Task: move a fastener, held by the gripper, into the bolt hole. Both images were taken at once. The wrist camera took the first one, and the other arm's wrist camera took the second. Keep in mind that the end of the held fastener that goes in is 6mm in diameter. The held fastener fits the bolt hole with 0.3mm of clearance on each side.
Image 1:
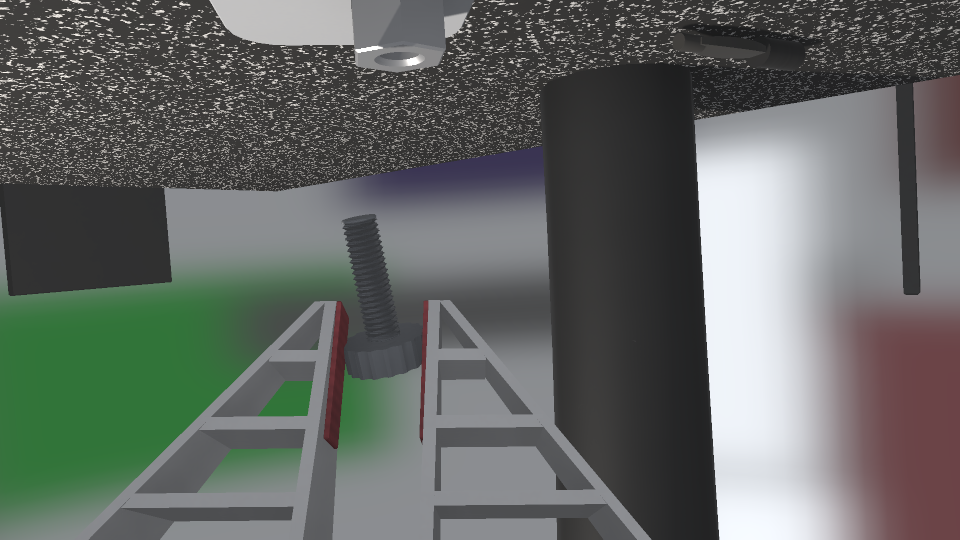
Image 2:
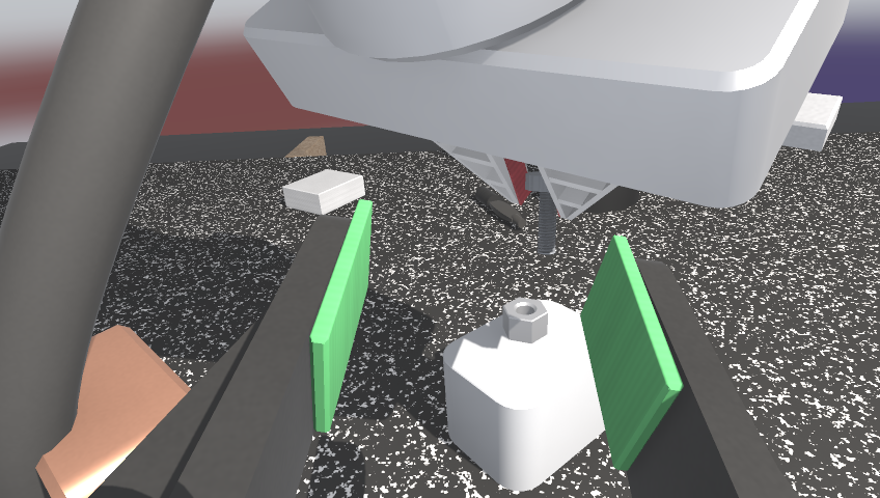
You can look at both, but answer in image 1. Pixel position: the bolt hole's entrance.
(399, 59)
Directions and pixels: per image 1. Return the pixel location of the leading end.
(358, 217)
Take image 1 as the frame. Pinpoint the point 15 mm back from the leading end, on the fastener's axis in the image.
(377, 304)
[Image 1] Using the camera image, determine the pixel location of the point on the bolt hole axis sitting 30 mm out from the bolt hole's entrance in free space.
(412, 243)
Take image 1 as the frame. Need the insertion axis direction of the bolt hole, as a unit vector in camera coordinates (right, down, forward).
[-0.06, -1.00, -0.04]
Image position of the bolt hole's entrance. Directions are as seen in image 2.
(525, 308)
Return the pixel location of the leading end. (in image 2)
(546, 252)
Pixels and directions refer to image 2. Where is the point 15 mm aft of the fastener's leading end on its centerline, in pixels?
(547, 206)
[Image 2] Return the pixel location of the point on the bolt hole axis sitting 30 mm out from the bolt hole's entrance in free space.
(526, 232)
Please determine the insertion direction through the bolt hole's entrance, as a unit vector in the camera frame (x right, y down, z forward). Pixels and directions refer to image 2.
[0.06, 0.89, 0.45]
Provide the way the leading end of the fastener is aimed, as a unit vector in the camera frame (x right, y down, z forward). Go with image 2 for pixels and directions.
[0.02, 0.97, 0.26]
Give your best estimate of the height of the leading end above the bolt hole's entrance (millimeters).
25.3
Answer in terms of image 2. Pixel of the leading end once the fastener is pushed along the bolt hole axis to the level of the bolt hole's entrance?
(543, 317)
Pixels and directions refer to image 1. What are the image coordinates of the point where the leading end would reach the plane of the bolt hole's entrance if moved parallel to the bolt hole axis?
(347, 60)
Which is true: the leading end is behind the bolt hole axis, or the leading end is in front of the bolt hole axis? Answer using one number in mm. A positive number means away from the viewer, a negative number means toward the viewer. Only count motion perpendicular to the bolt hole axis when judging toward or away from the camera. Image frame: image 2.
-5.3
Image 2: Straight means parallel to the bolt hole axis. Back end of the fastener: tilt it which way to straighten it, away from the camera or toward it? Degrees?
Toward the camera, 12°
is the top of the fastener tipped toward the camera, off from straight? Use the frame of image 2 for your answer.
no
